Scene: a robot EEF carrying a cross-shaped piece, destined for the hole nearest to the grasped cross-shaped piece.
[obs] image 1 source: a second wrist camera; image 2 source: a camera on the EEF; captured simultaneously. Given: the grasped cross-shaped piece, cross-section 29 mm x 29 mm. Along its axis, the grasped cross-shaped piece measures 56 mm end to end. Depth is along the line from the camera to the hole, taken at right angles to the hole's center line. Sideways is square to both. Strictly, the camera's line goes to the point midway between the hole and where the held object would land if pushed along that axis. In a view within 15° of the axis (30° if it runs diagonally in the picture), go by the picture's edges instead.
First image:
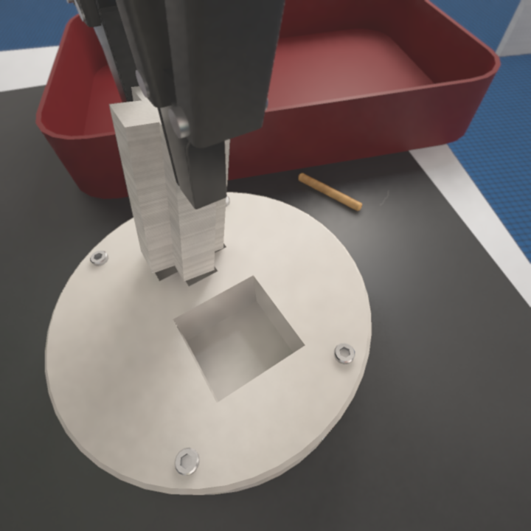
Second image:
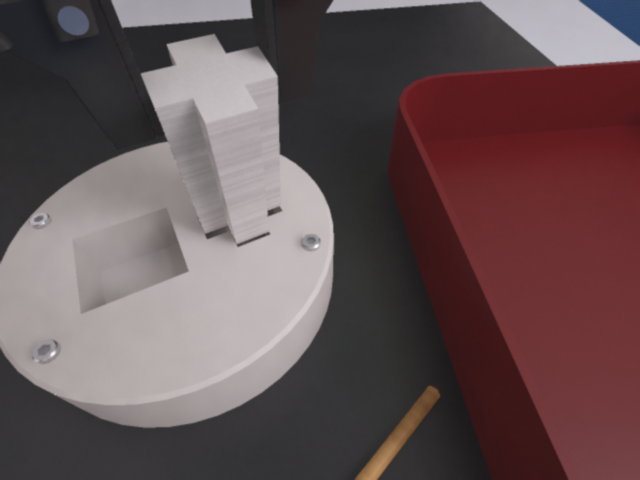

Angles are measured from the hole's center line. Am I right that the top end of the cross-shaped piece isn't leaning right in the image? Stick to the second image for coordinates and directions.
No

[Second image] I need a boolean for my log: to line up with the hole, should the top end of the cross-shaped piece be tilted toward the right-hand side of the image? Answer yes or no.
no

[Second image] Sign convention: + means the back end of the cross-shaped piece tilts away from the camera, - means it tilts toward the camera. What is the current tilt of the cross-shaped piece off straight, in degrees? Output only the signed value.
-12

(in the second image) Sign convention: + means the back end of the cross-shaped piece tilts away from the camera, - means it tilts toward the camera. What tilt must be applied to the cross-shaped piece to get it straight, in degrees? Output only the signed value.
+12

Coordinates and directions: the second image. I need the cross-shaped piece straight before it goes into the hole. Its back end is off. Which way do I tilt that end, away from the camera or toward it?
Away from the camera.

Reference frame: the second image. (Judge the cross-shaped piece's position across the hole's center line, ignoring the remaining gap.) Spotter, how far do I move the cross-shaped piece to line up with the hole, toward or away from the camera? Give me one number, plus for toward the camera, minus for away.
+1.0 mm

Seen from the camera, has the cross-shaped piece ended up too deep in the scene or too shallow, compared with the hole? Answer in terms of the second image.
Too deep
